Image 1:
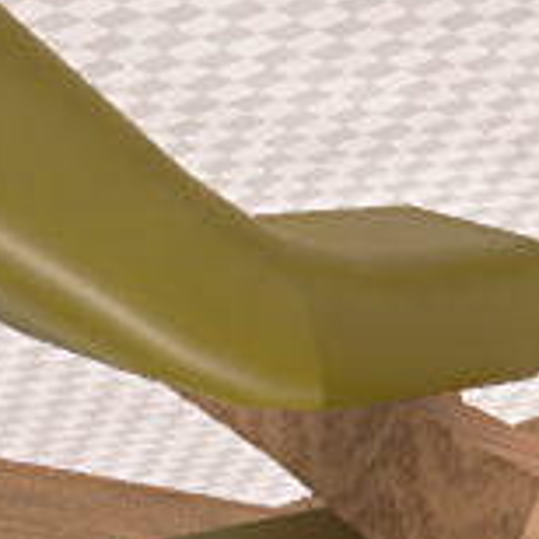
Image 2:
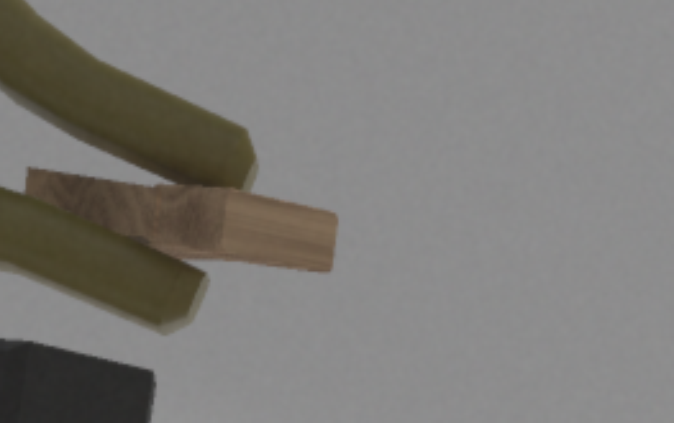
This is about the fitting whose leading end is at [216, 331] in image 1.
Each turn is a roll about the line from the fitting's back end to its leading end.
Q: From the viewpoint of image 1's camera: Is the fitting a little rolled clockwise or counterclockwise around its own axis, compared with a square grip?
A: Clockwise
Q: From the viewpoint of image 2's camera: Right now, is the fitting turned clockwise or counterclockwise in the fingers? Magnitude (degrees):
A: 16° counterclockwise
